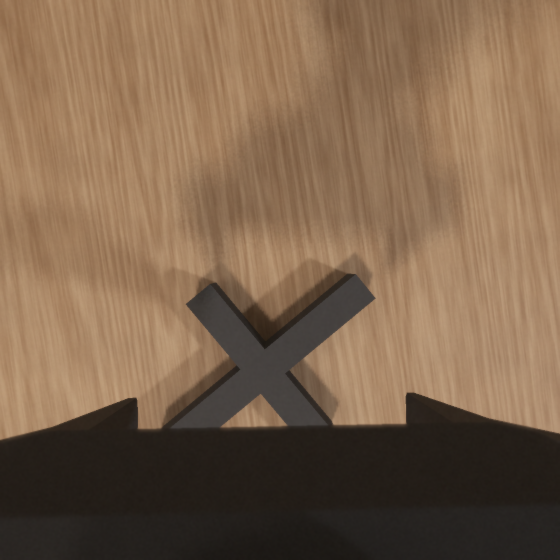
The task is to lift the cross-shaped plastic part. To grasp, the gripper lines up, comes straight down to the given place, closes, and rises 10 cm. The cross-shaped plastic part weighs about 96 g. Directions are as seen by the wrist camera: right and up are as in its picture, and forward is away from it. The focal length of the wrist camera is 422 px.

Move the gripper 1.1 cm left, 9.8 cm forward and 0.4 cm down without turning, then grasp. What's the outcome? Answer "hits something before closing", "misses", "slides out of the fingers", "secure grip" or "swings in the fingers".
secure grip

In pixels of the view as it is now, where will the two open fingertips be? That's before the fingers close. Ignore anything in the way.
(175, 370) and (336, 368)
